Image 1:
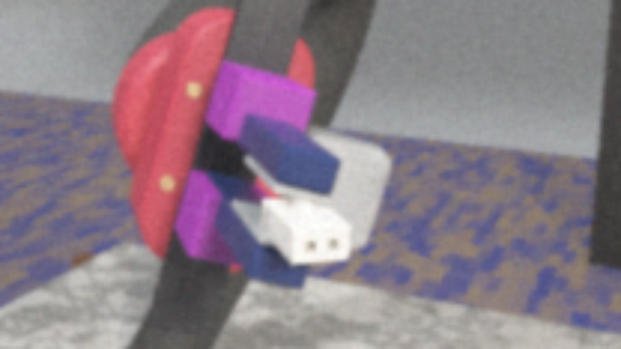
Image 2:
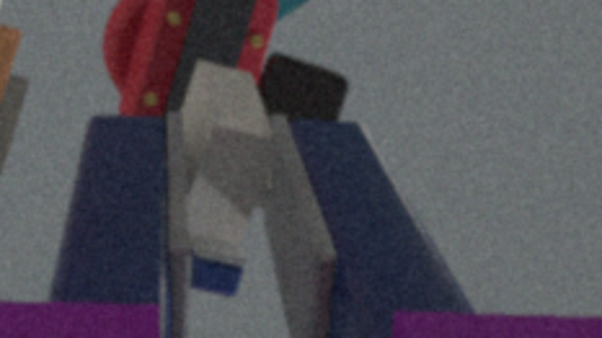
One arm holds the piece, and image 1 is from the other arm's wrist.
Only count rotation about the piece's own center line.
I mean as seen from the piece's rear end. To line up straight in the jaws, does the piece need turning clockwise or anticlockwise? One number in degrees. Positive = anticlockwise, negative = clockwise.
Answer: 15.0
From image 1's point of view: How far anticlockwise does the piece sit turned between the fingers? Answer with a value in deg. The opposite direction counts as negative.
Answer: 15.0
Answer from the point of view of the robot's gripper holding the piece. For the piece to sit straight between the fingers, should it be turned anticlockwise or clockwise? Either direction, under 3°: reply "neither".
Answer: anticlockwise
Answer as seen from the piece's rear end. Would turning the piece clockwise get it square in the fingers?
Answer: no
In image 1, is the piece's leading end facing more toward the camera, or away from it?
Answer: toward
